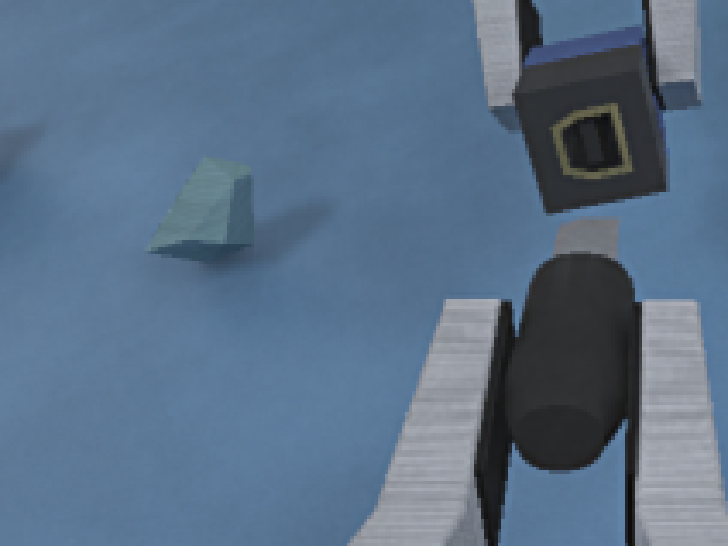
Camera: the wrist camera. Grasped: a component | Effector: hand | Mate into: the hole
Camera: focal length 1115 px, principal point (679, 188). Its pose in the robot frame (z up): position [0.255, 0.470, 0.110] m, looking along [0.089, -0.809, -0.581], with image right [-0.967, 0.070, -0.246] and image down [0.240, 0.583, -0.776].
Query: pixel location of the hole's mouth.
(591, 144)

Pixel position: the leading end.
(589, 247)

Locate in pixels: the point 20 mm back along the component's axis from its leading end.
(577, 326)

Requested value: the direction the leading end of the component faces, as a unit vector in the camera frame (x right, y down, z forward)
[-0.01, -0.37, 0.93]

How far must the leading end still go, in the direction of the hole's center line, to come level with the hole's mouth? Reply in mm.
26 mm

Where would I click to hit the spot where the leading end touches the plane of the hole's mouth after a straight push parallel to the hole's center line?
(600, 166)

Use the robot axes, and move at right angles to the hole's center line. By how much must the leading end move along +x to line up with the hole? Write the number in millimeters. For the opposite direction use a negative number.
0

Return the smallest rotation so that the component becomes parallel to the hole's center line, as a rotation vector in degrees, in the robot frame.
[-2, 0, 0]

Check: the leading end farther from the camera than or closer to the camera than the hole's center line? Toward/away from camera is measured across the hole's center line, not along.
farther

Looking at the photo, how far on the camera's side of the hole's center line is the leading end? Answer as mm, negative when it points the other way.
-3

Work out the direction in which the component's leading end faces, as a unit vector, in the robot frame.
[0.00, -0.97, -0.25]

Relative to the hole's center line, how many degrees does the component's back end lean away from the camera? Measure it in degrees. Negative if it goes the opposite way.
-2

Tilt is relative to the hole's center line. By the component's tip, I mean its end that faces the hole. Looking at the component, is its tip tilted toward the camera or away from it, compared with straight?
away
